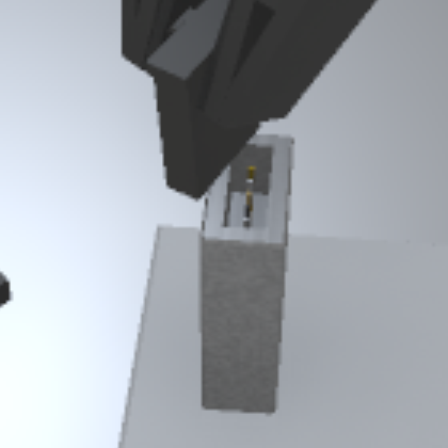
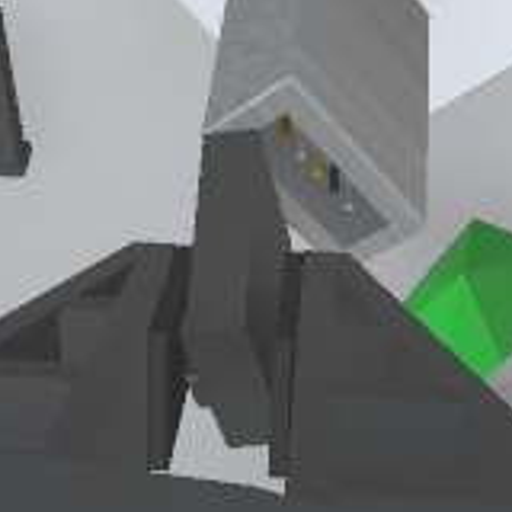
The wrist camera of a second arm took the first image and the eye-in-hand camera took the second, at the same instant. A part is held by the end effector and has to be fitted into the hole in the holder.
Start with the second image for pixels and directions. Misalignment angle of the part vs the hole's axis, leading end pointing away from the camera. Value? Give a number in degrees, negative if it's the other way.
-6

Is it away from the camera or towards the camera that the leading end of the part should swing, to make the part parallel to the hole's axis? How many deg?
Away, 6°

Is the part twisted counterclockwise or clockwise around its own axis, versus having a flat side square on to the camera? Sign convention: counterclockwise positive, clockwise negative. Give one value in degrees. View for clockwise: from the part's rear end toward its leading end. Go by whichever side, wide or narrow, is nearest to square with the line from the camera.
+16

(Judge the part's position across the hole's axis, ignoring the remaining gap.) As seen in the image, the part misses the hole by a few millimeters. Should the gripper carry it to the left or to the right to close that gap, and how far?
To the right, 6.1 mm

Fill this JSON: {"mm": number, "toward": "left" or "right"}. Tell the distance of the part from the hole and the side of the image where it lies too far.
{"mm": 6.1, "toward": "left"}

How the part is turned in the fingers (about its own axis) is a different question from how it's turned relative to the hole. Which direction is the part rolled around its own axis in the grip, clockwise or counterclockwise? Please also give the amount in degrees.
Counterclockwise, 13°

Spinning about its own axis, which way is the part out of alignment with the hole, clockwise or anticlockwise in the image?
It's out clockwise.

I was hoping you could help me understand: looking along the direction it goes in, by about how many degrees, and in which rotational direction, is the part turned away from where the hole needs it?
28° clockwise

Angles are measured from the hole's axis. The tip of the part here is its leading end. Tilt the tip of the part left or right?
Right

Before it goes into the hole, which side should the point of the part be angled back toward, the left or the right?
It should be angled back toward the right.
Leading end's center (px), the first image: [214, 157]
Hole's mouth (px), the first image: [248, 184]
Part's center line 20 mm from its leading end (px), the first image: [207, 46]
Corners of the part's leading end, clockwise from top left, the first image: [230, 114], [261, 127], [198, 203], [166, 187]
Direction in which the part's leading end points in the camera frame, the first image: [0.01, 0.62, 0.78]
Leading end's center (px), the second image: [249, 189]
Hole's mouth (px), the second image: [316, 184]
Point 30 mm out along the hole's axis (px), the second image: [293, 429]
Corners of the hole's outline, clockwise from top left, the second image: [238, 142], [285, 112], [390, 224], [344, 249]
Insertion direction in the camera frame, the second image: [0.10, -0.78, 0.62]
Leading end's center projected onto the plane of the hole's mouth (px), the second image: [250, 182]
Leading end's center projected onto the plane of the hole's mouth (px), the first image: [214, 163]

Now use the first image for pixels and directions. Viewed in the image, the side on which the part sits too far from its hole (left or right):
Left

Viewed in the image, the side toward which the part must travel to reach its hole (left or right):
Right
